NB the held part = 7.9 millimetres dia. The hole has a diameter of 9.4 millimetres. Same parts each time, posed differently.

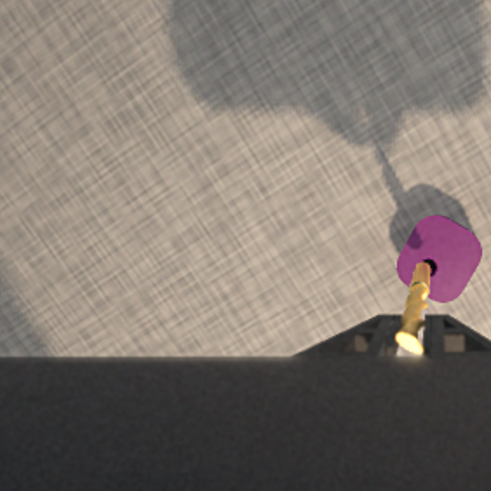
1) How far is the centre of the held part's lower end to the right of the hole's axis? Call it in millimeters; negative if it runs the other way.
-1
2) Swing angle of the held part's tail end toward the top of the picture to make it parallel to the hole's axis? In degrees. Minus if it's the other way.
3
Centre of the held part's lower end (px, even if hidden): (422, 269)

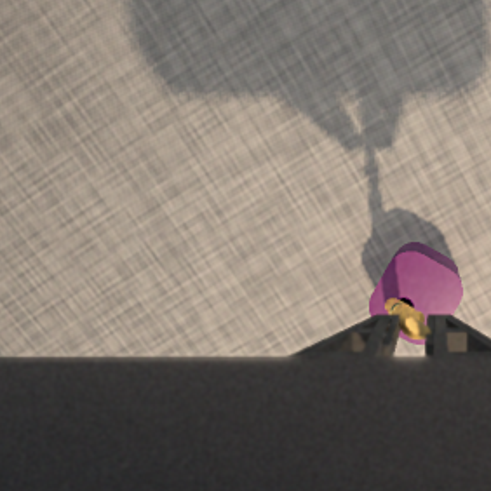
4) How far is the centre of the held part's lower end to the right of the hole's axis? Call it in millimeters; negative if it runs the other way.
-5
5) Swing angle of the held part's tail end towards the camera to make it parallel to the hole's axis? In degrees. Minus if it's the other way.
-15
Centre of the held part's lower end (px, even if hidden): (392, 305)
